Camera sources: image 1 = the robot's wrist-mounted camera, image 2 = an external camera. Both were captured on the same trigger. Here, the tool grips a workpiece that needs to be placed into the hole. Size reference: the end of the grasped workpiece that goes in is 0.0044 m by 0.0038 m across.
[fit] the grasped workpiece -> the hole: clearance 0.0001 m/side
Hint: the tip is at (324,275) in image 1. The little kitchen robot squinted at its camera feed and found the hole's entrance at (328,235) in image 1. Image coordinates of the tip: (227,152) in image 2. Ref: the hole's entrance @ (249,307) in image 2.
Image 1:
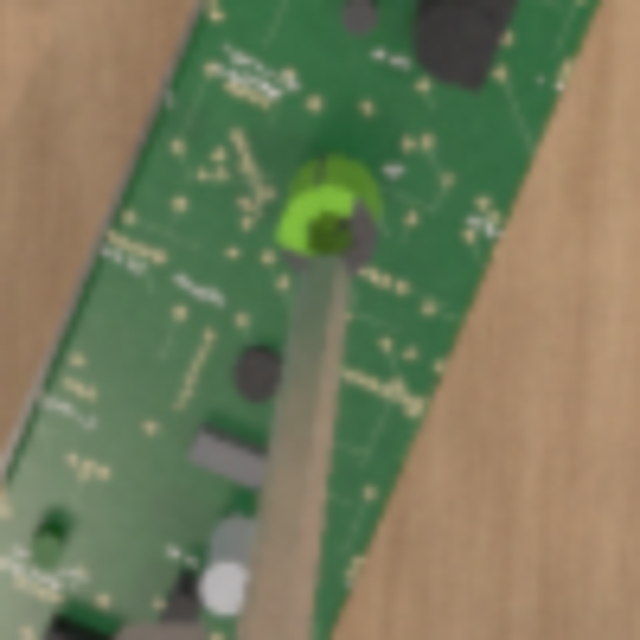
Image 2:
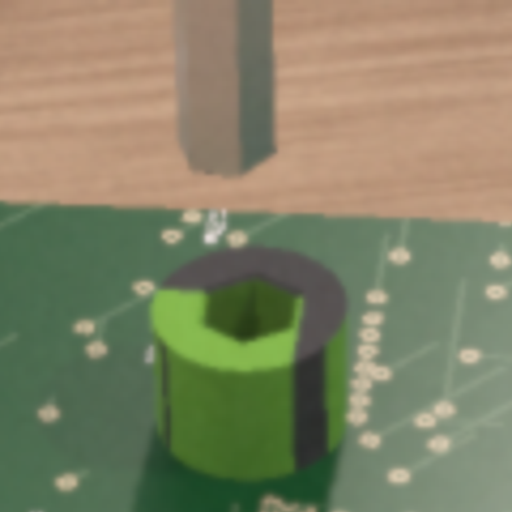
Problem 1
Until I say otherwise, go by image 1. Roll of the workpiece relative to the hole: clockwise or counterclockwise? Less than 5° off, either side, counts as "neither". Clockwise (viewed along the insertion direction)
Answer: counterclockwise

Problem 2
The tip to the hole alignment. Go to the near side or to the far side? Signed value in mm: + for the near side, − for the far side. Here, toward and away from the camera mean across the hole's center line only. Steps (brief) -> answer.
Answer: Image 1: tip at (324,275), hole at (328,235)
Image 2: tip at (227,152), hole at (249,307)
Let g be the gap along the axis, d the offset away from image 1's camera, and s the offset to the right in image 1
s ≈ 0.2 mm
In image 1 it looks 3.1 mm out along the axis: 0.44 g + 0.9 d = 3.1
In image 2 it looks 6.7 mm out along the axis: 0.78 g + 0.07 d + 0.62 s = 6.7
Solving: g = 8.5 mm, d = -0.7 mm
Answer: -0.7

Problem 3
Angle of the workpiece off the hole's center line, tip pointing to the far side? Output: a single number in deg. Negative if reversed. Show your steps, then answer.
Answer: Tip at (324,275)
30 mm back along its center line: (291,503)
If it were straight, that would be at (291,503)
The difference has a component of 0.0 px to the near side
At about 14.82 px/mm, that's 0.0 / 14.82 = 0.0 mm
Its rear end leans asin(0.0 / 30) = 0° that way
Answer: 0

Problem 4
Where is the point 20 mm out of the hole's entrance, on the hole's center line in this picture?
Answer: (310,360)

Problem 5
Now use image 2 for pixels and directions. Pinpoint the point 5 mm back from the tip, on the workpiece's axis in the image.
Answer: (224,56)

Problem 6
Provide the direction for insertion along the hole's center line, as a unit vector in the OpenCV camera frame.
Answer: [0.08, 0.64, 0.77]

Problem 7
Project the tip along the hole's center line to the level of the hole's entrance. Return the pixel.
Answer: (232,306)

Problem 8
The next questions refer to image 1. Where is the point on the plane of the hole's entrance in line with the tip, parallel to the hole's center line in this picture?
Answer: (331,227)

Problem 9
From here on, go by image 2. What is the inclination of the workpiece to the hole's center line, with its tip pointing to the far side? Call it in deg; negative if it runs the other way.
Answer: 0

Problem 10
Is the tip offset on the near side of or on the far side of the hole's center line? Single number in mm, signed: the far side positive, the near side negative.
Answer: 0.1

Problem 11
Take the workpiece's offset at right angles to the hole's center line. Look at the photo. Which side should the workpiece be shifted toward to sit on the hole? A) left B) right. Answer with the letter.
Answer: B

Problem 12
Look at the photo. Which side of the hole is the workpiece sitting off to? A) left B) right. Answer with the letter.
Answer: A
